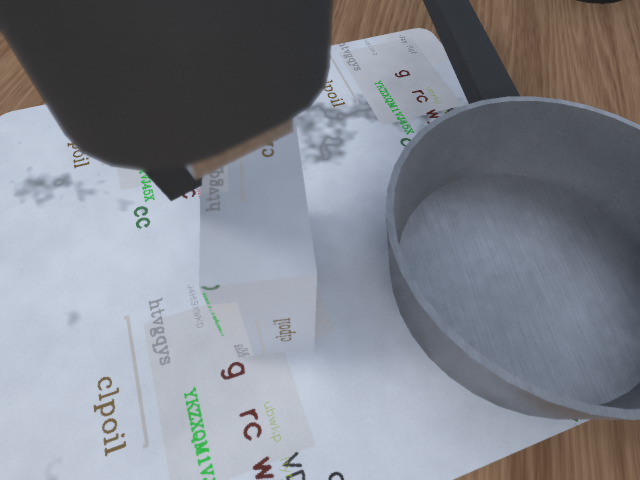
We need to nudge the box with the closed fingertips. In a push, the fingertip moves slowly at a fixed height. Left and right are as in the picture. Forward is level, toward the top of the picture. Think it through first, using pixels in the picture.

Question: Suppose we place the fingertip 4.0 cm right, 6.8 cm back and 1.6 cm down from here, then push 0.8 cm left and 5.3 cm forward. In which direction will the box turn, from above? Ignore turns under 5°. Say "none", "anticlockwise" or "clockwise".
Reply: Center of mass: (261, 240)
Path: (274, 372) to (259, 237)
The line of the push goes through the center of mass.
That leaves almost no lever to turn it.
Answer: none
